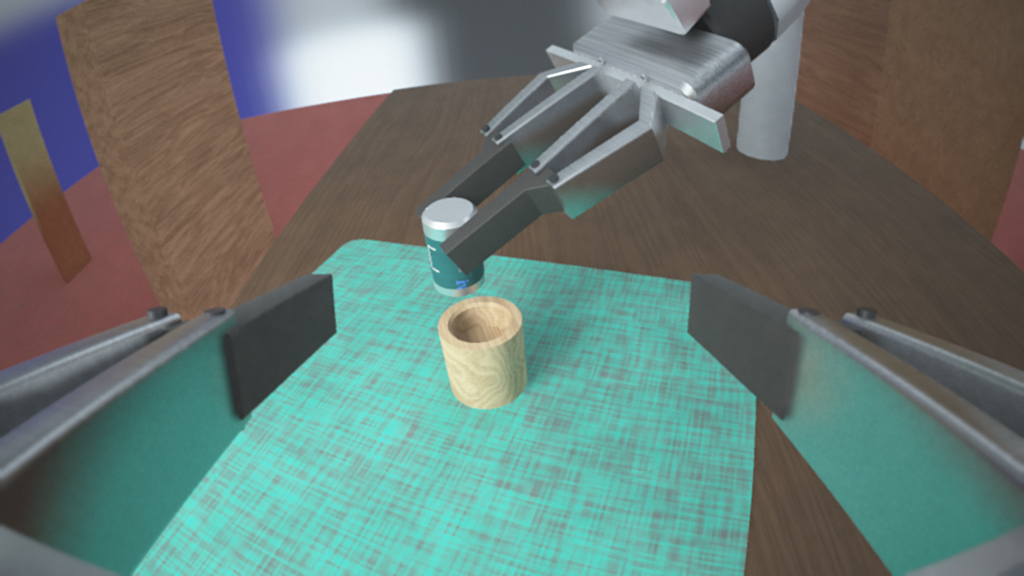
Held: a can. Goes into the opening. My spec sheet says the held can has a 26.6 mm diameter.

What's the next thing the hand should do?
Tilt the can's top 5 deg farther from the camera, pivoting on its leading end. Shift the can 0.68 cm right and 1.81 cm closer to the camera. Then guide it straight in.

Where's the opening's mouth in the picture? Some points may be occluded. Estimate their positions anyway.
[479, 321]

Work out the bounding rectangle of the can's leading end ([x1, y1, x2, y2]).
[438, 269, 481, 296]

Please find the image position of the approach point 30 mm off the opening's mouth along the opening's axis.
[472, 271]

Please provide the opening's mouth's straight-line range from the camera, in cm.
26.0 cm

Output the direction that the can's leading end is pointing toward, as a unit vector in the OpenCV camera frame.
[0.05, 0.76, 0.64]

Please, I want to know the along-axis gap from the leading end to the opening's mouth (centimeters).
1.30

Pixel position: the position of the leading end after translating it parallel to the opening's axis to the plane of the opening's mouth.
[463, 302]

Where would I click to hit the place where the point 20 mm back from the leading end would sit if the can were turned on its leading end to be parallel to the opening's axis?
[454, 249]
